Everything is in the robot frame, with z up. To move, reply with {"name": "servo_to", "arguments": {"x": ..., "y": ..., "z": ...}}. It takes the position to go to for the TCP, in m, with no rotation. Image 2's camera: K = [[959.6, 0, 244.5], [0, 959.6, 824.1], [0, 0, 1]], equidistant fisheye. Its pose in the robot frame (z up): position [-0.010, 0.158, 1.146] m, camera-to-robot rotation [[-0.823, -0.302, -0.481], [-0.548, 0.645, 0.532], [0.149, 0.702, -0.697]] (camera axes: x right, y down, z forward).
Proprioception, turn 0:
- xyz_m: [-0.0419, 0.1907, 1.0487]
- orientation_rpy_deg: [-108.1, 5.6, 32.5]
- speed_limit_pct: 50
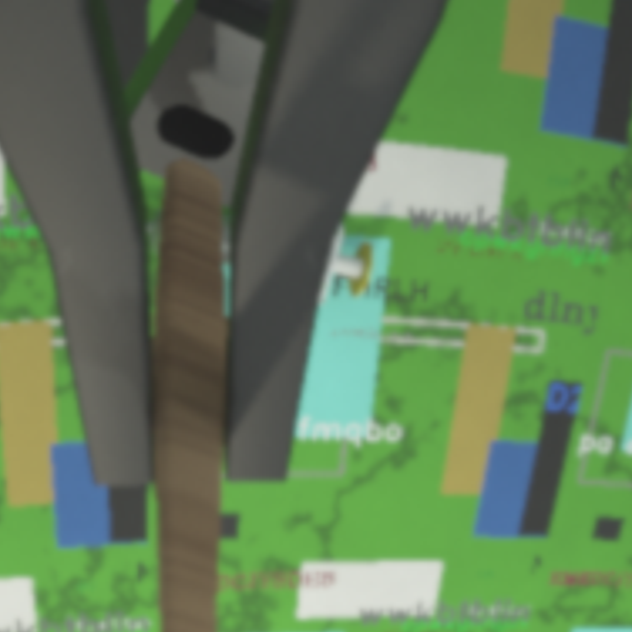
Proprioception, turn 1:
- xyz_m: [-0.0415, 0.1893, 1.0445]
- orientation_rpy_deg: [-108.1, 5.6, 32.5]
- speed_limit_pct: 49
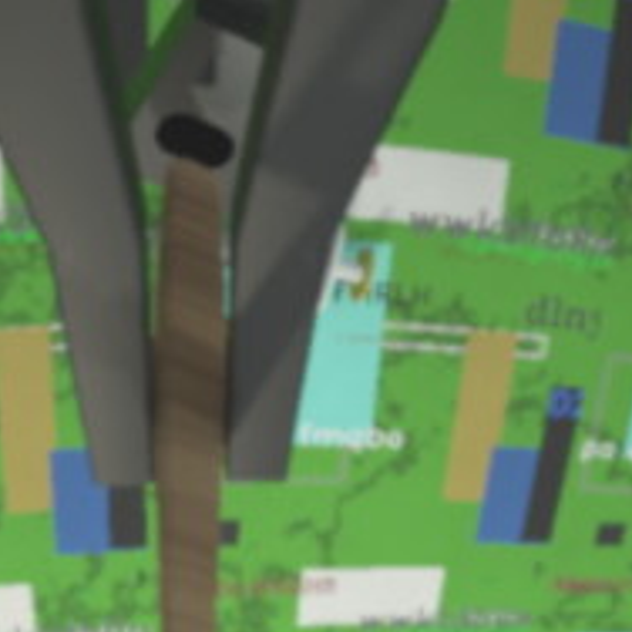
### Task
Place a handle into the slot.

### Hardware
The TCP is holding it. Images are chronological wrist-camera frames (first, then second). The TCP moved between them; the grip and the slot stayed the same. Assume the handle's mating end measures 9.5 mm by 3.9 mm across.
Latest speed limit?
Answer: 49%
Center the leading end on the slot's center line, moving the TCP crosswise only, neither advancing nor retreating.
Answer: {"name": "servo_to", "arguments": {"x": -0.0414, "y": 0.1888, "z": 1.0447}}
